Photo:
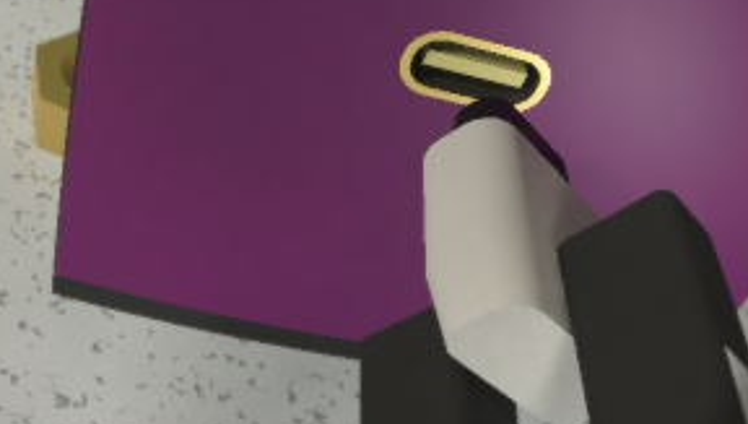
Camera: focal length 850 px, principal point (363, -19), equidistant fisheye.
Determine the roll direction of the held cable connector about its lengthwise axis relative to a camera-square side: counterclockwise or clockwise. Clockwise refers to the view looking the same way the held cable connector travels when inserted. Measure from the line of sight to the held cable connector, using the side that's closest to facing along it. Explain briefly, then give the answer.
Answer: Across its tip, its midline runs from (484, 162) to (538, 130)
Square to the camera, that would run from (479, 152) to (543, 141)
So it's rolled about 28° counterclockwise
Answer: Counterclockwise

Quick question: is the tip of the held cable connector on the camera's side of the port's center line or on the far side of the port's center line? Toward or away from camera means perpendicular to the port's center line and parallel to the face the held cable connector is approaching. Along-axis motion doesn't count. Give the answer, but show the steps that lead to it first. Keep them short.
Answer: Tip at (511, 146), port at (476, 73)
Gap along the axis ≈ 10.4 mm
Pushed straight in, it lands at (498, 79)
Its miss has a component of 9.2 px away from the camera
Scale that way ≈ 7.14 px/mm
Offset = 9.2 / 7.14 = 1.3 mm
Answer: Far side

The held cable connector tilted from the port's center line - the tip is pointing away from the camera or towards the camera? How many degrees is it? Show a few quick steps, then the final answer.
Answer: Tip at (511, 146)
20 mm back along its center line: (534, 306)
If it were straight, that would be at (541, 315)
The difference has a component of 9.7 px towards the camera
At about 6.67 px/mm, that's 9.7 / 6.67 = 1.5 mm
Its rear end leans asin(1.5 / 20) = 4° that way, so its tip points away from the camera
Answer: Away, 4°

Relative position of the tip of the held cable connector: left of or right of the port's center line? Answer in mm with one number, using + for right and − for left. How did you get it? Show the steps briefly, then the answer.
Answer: Tip at (511, 146), port at (476, 73)
Gap along the axis ≈ 10.4 mm
Pushed straight in, it lands at (498, 79)
Its miss has a component of 20.6 px right
Scale that way ≈ 9.36 px/mm
Offset = 20.6 / 9.36 = 2.2 mm
Answer: 2.2

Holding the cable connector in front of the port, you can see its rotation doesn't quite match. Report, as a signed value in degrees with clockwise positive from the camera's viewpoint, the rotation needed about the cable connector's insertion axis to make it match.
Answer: -32 degrees

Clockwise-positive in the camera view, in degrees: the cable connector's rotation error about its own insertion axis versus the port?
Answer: 32°

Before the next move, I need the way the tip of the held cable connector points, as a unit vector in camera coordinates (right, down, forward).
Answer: [0.04, -0.49, 0.87]

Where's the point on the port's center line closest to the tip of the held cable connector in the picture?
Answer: (487, 141)
